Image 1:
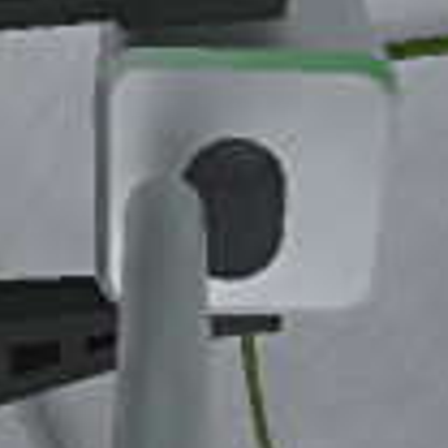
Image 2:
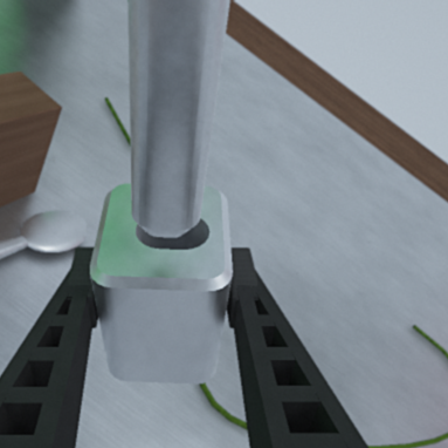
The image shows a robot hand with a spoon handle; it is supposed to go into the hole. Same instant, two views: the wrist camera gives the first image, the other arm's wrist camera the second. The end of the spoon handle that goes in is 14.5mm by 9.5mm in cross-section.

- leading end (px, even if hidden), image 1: x=164, y=222
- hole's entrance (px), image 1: x=233, y=211
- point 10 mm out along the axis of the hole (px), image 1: x=236, y=240
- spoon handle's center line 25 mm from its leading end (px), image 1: x=164, y=314
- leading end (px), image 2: x=165, y=228
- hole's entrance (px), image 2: x=172, y=230
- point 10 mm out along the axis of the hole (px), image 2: x=173, y=197
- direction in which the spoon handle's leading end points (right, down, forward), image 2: [-0.06, 0.65, 0.75]
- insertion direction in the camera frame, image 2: [-0.02, 0.66, 0.75]
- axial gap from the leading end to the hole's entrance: 8.5 mm
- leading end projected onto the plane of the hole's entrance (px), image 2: x=165, y=255
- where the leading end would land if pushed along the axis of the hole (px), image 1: x=163, y=198
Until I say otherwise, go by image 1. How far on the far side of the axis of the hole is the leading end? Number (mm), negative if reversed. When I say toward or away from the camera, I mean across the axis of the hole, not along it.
-2.2
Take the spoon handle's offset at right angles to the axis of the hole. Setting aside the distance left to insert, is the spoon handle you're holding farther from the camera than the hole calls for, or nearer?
Nearer
